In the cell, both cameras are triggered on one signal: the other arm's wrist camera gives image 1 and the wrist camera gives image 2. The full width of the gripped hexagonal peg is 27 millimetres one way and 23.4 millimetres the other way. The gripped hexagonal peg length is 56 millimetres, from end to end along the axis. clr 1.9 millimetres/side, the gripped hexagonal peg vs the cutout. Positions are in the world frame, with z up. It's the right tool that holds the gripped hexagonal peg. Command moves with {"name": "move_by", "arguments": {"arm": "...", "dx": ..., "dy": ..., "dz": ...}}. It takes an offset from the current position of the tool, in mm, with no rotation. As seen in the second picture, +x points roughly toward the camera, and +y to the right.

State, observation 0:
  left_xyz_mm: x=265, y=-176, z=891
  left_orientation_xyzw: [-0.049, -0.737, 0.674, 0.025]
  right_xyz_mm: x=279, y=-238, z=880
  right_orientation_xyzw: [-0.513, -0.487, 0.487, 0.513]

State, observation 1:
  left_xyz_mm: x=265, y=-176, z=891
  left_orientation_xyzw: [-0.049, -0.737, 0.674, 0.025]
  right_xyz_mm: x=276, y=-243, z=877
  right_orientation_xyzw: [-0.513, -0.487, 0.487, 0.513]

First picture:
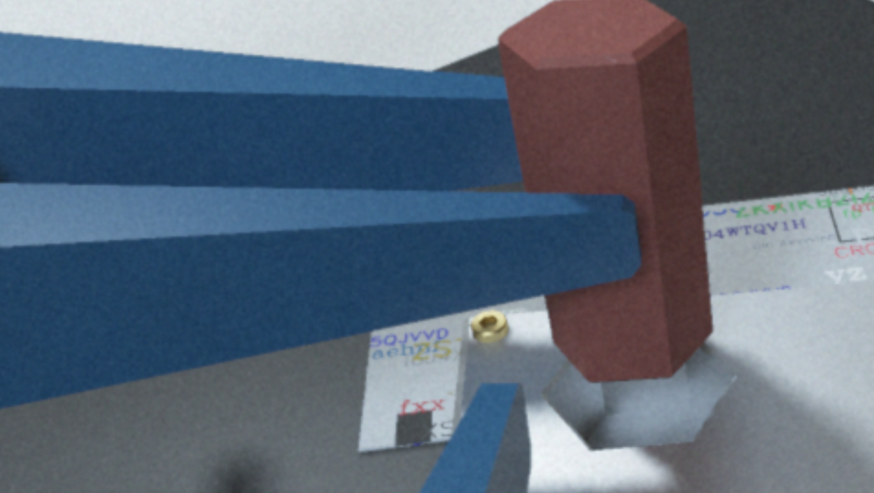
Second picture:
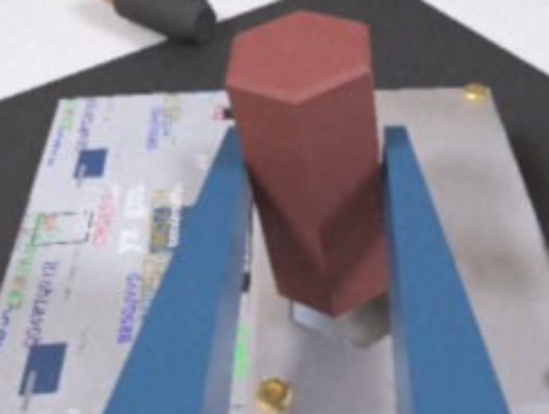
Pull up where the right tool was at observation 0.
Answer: x=279, y=-238, z=880

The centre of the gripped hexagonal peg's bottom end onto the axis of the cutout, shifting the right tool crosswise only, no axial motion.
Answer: {"name": "move_by", "arguments": {"arm": "right", "dx": 0, "dy": 4, "dz": 0}}
